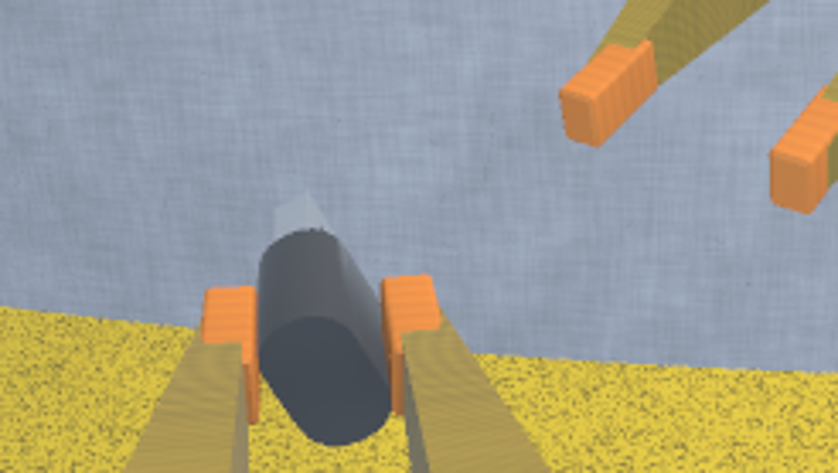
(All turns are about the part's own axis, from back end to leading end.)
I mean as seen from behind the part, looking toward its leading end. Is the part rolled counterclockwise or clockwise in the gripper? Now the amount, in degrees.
26° counterclockwise
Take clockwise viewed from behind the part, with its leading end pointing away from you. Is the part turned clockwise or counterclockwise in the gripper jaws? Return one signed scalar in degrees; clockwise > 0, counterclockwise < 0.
-26
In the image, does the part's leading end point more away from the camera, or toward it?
Away
